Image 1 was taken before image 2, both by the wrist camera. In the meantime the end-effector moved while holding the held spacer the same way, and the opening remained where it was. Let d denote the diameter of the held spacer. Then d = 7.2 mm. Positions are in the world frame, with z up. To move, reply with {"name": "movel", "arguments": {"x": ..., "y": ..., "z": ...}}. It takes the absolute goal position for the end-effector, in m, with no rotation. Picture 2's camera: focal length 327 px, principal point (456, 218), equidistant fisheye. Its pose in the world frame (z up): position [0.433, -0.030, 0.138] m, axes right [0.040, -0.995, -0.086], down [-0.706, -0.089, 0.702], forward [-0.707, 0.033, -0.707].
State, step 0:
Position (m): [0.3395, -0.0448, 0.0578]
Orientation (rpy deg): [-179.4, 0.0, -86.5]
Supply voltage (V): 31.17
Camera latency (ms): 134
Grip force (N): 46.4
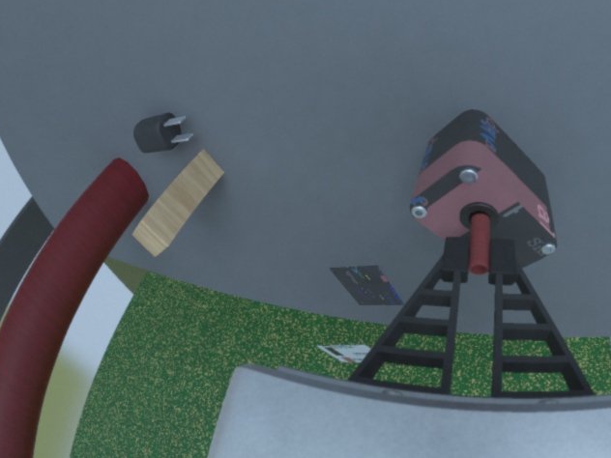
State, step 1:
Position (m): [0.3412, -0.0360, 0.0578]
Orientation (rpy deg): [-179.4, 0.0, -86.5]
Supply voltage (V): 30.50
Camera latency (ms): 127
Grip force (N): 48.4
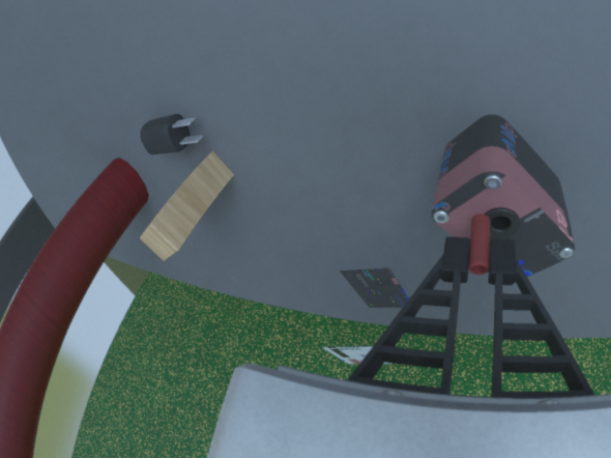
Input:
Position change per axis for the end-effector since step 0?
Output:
[0.0017, 0.0088, 0.0000]

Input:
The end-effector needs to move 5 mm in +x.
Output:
{"name": "movel", "arguments": {"x": 0.3462, "y": -0.0360, "z": 0.0578}}
